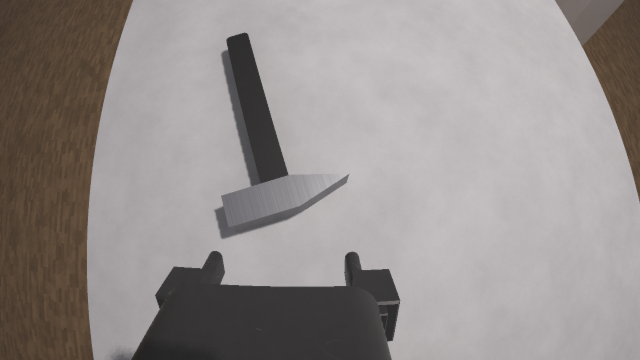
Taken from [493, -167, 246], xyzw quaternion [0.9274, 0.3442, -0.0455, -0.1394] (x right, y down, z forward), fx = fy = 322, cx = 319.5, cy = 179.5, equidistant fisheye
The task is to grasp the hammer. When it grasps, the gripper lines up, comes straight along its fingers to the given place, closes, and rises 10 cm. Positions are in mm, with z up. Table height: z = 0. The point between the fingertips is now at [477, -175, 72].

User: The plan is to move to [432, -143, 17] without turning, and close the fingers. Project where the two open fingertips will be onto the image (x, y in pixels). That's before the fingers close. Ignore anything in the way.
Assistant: [231, 194] and [319, 194]

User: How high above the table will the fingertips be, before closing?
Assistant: 17 mm

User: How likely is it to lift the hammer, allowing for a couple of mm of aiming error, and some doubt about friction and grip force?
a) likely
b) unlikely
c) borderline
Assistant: b

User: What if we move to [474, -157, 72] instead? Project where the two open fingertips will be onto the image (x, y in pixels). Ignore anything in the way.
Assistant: [242, 235] and [361, 235]

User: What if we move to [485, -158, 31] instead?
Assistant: [265, 256] and [364, 255]

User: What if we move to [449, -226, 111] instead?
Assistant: [99, 291] and [224, 306]

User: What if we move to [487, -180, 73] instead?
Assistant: [230, 283] and [353, 284]
